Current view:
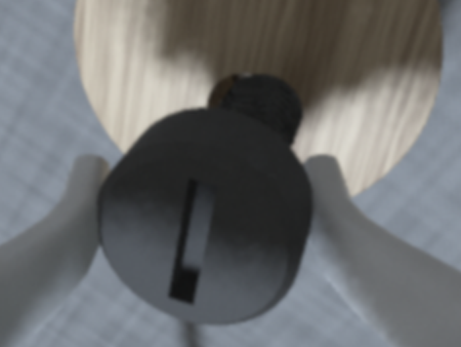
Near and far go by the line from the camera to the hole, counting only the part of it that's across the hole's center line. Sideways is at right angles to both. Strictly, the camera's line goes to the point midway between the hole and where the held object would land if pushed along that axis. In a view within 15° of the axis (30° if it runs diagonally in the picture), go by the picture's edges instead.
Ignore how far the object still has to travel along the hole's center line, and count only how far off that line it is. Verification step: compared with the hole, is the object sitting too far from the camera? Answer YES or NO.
NO
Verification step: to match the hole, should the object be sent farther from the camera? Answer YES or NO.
YES
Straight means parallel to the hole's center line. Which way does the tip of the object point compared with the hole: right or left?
Right
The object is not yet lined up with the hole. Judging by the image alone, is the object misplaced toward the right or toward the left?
Toward the right
